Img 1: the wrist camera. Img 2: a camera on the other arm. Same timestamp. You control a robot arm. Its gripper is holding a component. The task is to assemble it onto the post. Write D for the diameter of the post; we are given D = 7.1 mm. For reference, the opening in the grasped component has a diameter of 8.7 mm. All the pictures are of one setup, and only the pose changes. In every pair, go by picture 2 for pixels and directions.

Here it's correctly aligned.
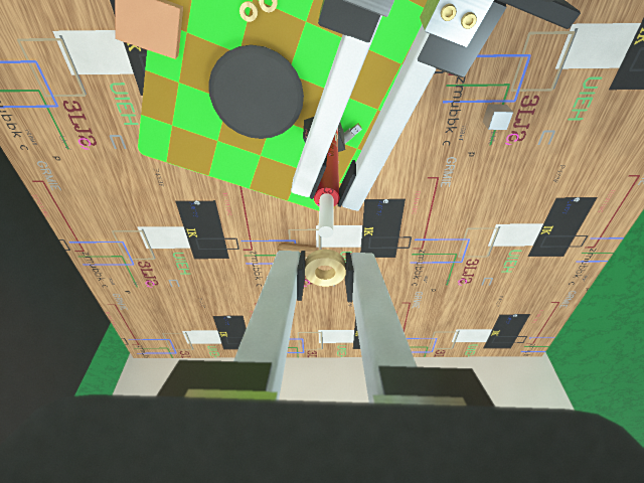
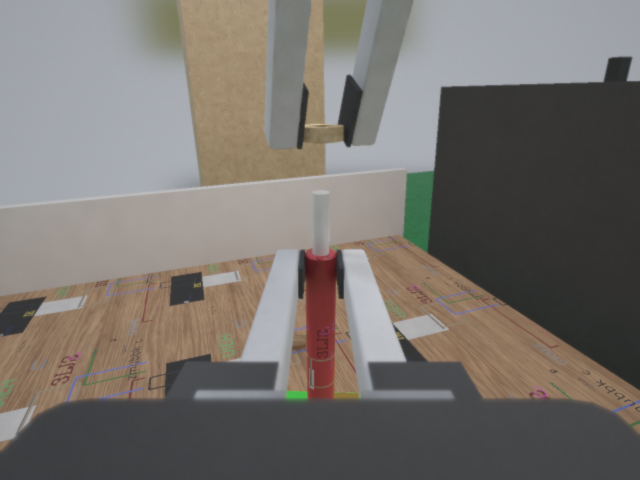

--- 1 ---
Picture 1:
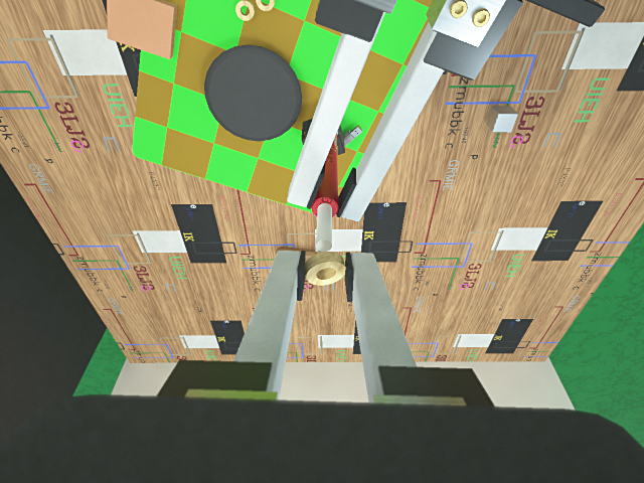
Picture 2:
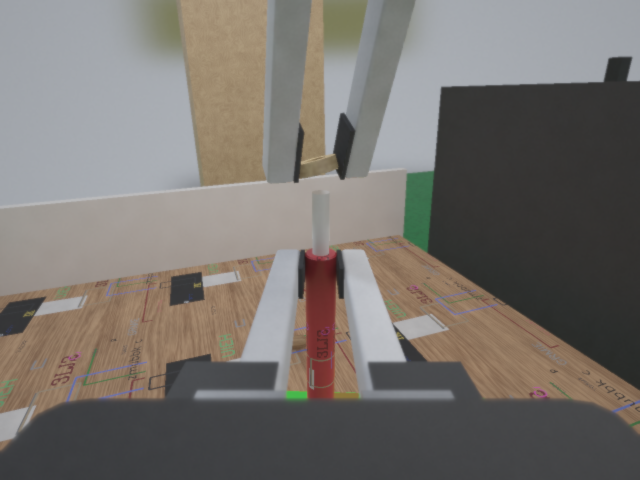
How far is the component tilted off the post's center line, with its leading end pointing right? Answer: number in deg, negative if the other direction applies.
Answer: +15
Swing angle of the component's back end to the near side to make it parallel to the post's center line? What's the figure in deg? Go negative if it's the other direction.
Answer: +5

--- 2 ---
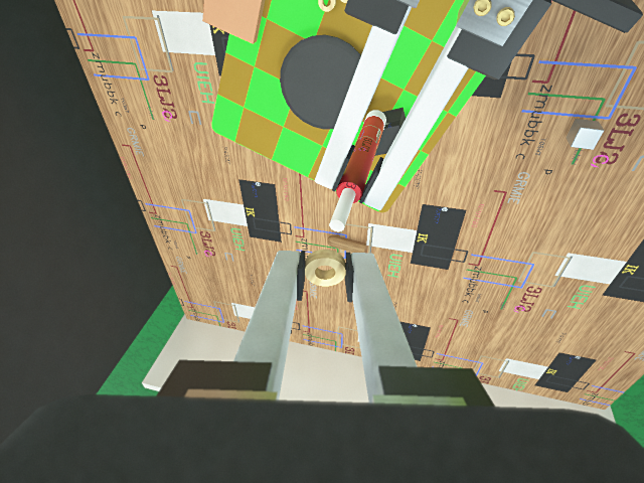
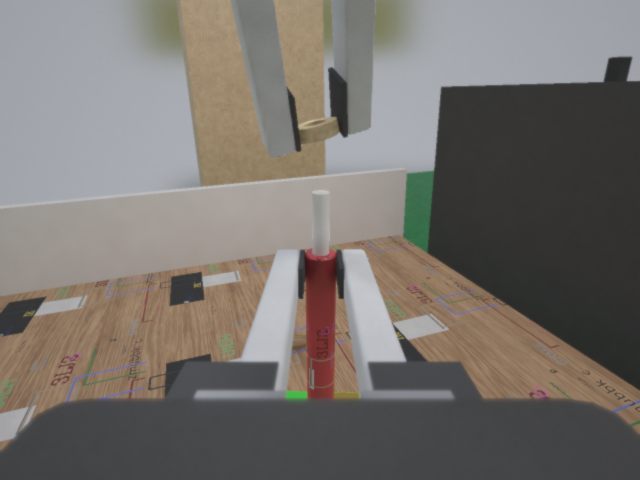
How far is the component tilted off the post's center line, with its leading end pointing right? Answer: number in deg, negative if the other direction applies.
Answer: +13
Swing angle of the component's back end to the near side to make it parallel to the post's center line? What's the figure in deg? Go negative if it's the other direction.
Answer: -5

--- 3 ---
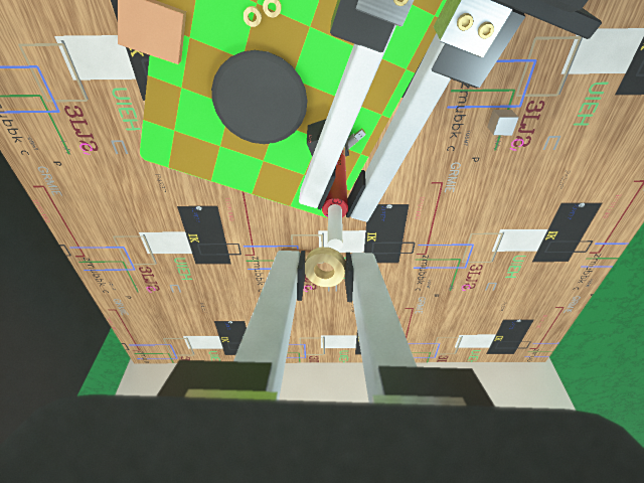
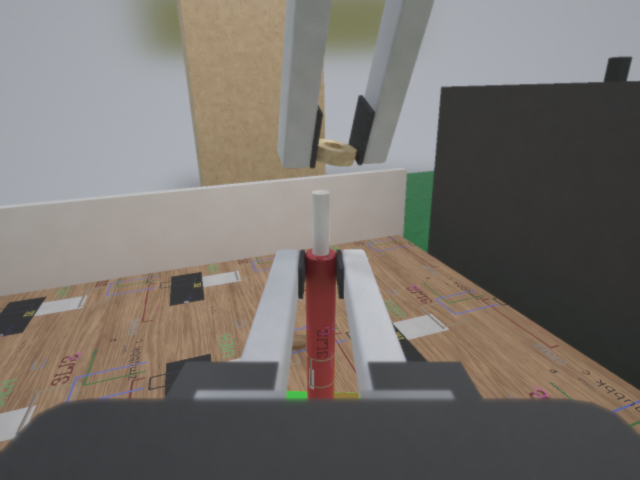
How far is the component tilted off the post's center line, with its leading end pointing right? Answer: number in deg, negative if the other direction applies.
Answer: -11
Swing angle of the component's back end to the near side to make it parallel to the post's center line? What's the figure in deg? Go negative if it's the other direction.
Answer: -6

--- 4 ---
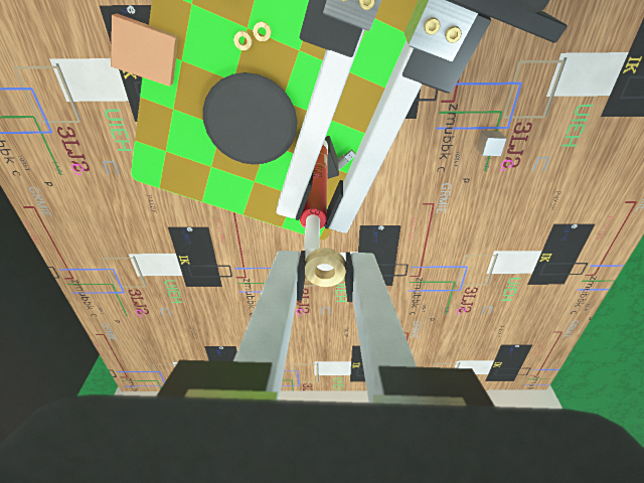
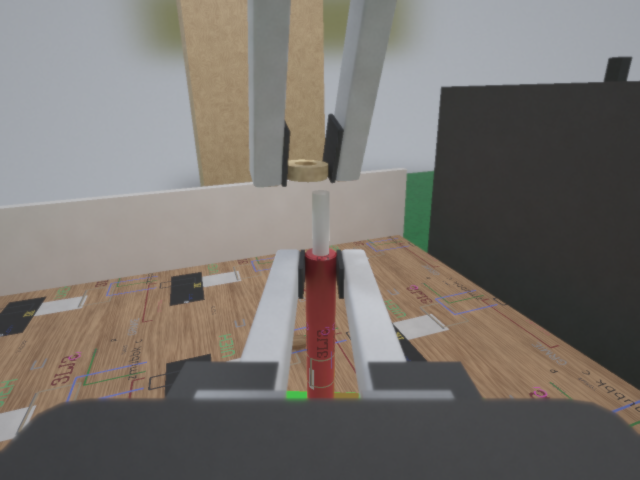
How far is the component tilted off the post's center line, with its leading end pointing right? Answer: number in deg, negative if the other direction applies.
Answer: -2
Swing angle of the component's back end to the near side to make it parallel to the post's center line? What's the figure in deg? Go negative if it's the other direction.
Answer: 0

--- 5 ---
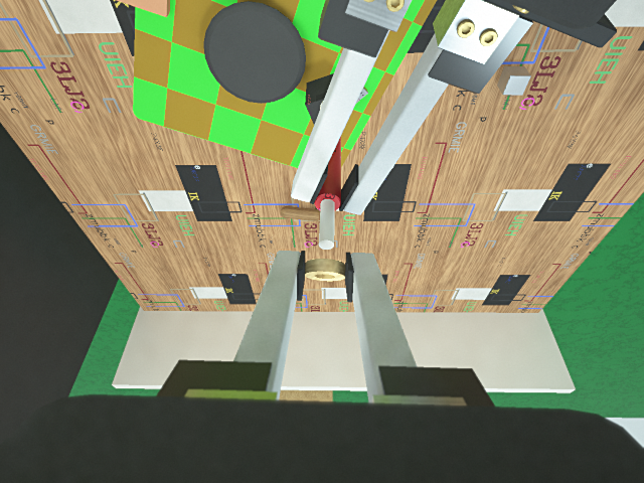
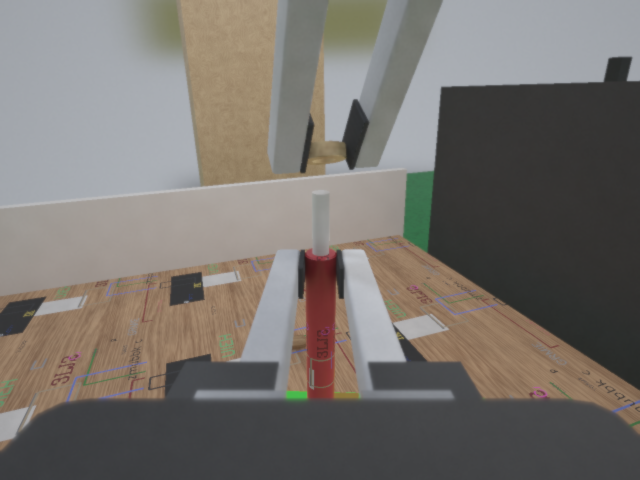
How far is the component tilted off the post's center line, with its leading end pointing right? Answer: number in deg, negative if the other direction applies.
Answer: +5
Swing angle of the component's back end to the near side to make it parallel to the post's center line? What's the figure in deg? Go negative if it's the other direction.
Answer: +20
